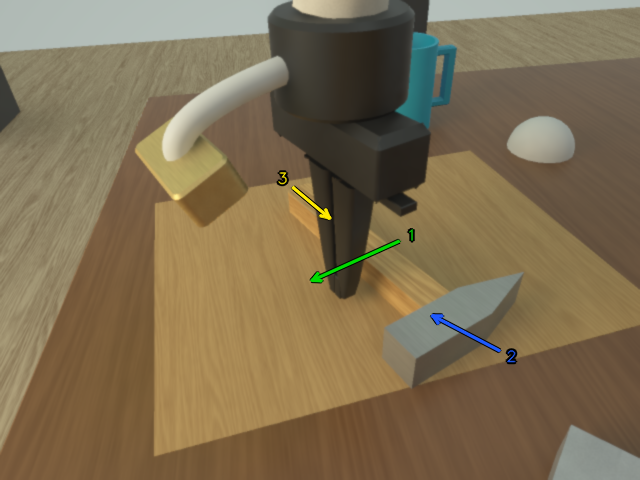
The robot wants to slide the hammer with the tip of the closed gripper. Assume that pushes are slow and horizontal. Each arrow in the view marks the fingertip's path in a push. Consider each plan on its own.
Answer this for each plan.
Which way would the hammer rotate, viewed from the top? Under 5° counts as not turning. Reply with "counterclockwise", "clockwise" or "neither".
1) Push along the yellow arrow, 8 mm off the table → neither
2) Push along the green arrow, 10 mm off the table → counterclockwise
